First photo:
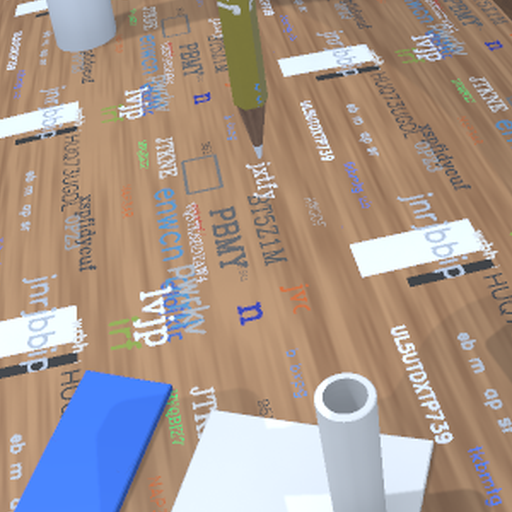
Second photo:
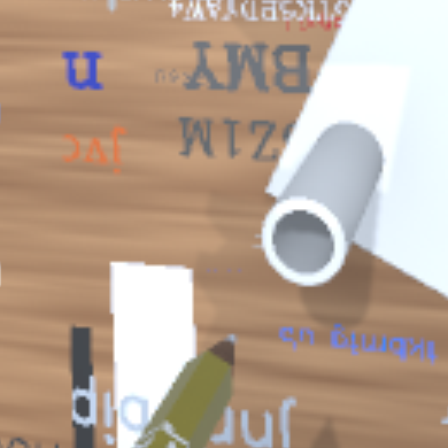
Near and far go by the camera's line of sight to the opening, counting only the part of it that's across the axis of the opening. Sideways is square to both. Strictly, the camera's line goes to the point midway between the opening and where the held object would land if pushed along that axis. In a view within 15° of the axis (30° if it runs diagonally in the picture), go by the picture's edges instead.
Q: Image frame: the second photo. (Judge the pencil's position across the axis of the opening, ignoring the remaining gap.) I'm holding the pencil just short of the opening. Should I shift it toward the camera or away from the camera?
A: I should shift it away from the camera.
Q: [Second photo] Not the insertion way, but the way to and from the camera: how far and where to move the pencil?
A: 12.1 mm farther from the camera
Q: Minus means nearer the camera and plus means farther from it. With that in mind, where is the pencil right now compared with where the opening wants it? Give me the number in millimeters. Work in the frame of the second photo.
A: -12.1 mm
